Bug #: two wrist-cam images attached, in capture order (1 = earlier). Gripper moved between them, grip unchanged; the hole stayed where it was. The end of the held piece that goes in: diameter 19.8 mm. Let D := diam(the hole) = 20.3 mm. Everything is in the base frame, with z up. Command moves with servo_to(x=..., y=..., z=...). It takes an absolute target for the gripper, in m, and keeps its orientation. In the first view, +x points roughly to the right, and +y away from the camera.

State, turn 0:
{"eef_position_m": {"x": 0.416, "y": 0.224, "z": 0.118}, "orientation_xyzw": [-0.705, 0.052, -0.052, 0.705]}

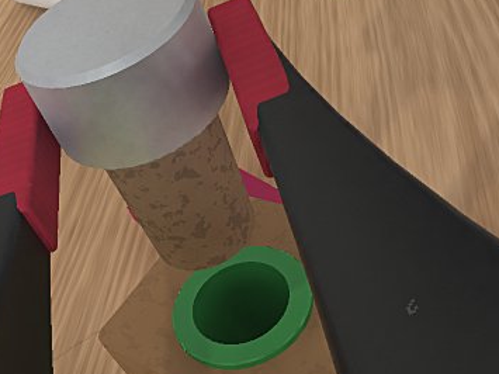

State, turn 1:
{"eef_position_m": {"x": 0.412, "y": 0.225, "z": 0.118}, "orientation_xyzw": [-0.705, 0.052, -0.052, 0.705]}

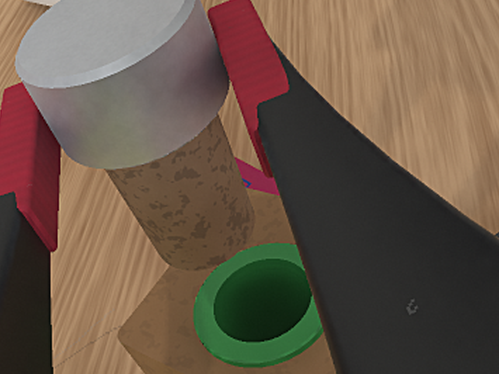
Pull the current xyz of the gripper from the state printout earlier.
{"x": 0.412, "y": 0.225, "z": 0.118}
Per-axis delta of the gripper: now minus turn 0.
{"x": -0.004, "y": 0.001, "z": 0.000}
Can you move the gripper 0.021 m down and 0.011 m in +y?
servo_to(x=0.412, y=0.236, z=0.097)
